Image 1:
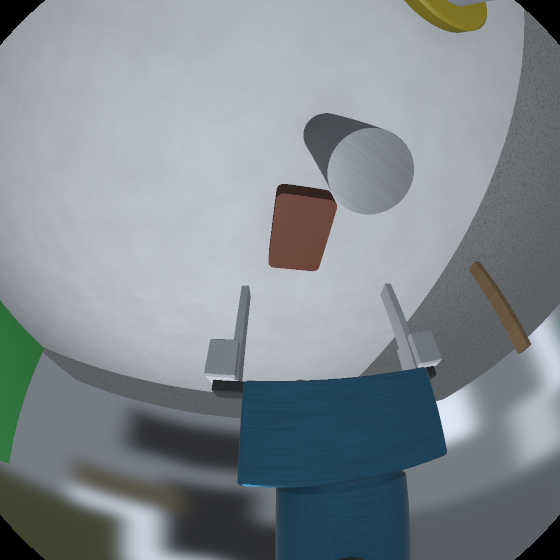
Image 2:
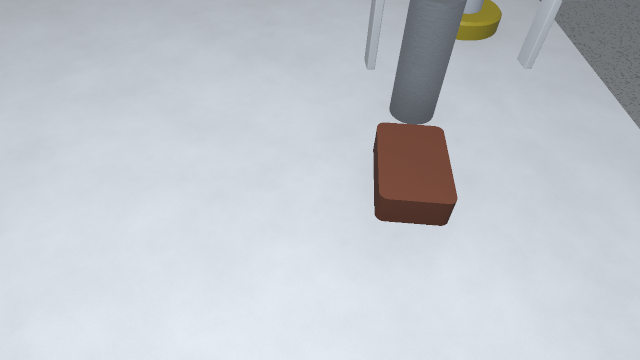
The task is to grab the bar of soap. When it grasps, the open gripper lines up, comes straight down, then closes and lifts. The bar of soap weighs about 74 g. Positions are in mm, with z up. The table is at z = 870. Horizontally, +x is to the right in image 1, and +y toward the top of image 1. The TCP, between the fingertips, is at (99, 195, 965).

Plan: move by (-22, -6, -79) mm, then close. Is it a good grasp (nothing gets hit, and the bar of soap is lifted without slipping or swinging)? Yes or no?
Yes
